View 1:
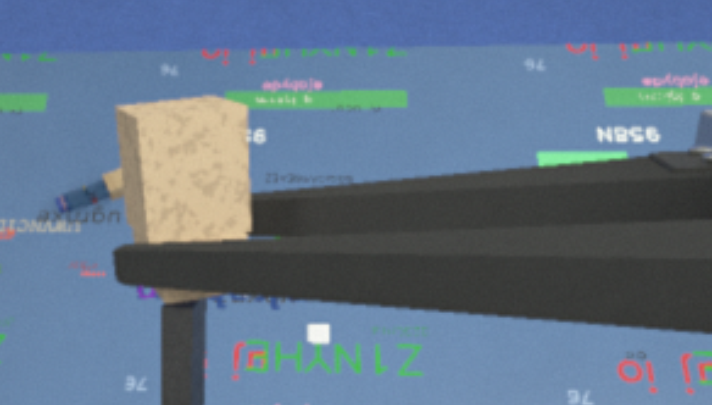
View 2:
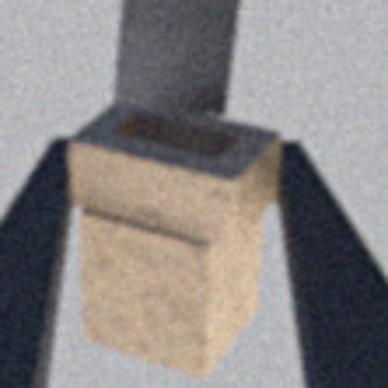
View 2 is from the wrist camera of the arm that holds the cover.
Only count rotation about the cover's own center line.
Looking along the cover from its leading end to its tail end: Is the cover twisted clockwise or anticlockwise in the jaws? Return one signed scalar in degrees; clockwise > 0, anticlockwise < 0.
27
